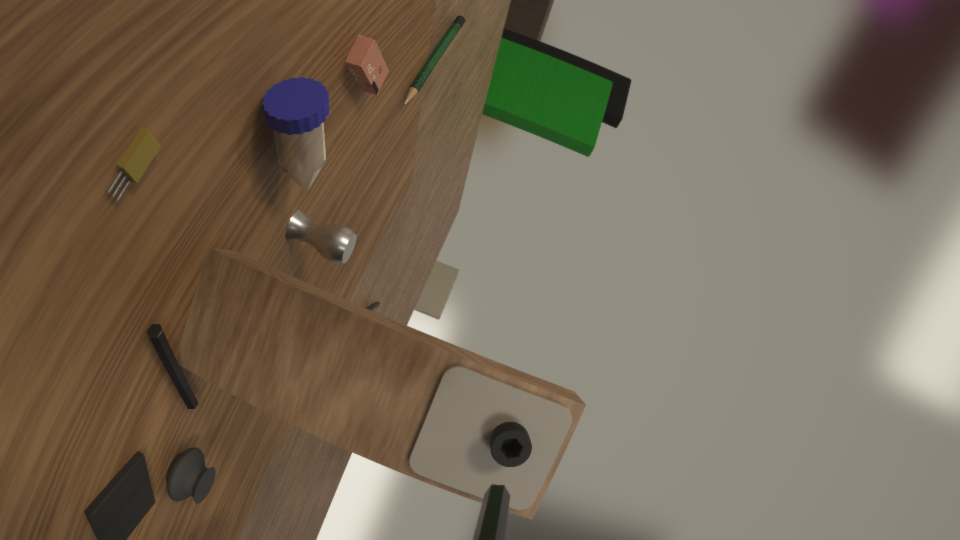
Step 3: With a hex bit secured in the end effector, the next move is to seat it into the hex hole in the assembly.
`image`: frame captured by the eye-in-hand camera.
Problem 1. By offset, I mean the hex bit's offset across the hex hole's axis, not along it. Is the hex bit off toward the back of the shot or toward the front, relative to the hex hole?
Toward the front

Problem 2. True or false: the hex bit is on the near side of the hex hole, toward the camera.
True

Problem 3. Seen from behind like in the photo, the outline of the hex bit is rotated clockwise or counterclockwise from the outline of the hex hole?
clockwise

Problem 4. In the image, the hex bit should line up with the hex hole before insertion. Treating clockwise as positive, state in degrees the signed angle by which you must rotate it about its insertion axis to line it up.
-10°

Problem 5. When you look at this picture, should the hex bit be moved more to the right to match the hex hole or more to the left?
right

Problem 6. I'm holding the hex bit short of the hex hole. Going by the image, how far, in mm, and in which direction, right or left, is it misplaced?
6 mm, left

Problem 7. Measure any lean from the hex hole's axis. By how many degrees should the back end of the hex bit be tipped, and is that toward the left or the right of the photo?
7°, toward the right.

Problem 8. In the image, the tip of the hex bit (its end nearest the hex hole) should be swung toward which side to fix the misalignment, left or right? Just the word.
left

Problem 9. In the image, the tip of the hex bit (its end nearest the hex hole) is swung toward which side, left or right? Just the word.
right
